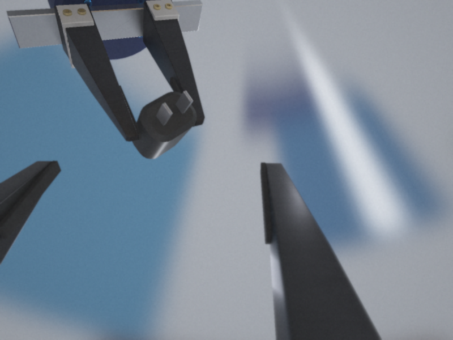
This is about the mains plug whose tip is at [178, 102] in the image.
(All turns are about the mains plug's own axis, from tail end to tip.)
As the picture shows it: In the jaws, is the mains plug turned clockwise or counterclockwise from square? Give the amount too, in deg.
counterclockwise, 18°
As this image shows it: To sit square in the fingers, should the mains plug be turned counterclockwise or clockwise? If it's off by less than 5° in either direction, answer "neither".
clockwise
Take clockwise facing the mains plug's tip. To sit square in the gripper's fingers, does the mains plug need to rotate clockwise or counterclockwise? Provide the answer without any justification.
clockwise
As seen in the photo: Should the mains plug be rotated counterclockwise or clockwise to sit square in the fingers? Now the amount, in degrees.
clockwise, 18°
